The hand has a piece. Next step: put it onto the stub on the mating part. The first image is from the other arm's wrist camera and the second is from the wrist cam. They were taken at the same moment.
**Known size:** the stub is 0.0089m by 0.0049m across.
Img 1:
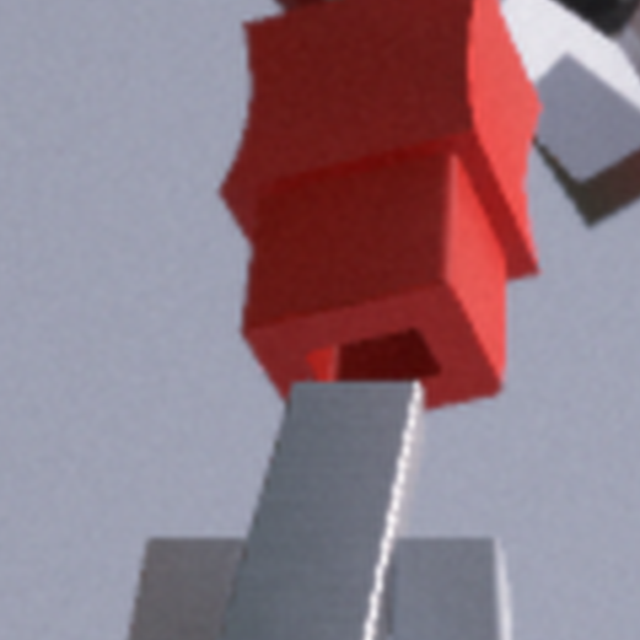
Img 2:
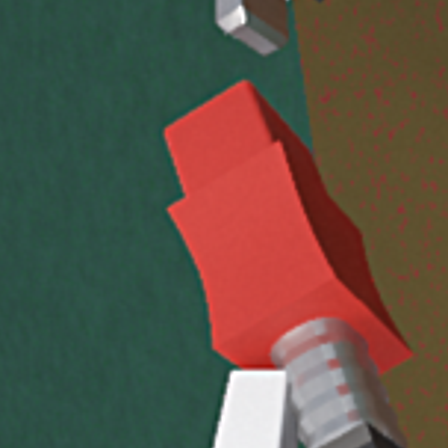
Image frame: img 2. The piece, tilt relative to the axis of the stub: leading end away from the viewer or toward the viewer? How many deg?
11.0 deg away
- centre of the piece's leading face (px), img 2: (240, 141)
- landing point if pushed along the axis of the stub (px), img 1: (352, 456)
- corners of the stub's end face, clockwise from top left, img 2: (222, 31), (242, 18), (284, 47), (265, 59)

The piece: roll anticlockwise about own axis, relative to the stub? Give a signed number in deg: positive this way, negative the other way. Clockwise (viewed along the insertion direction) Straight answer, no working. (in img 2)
-15.8

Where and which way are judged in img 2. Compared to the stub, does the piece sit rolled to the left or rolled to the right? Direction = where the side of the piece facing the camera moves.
right
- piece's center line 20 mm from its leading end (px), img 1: (386, 187)
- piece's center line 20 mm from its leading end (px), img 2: (282, 253)
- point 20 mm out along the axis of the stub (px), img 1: (391, 273)
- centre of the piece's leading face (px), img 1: (374, 363)
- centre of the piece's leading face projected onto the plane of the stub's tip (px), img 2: (236, 57)
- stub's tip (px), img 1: (360, 402)

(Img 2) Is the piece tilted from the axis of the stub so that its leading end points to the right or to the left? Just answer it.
left

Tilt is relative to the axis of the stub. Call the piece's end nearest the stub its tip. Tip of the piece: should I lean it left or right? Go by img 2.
Right.

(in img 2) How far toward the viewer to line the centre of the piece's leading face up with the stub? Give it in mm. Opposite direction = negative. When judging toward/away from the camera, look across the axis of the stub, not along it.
4

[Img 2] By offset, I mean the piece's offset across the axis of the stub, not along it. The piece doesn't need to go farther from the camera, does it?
No, it doesn't.
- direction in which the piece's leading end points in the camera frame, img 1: [0.03, 0.80, -0.60]
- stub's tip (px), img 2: (253, 39)

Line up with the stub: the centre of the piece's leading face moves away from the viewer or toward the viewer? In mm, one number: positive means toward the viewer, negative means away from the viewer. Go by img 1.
5

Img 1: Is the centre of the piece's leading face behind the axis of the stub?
yes
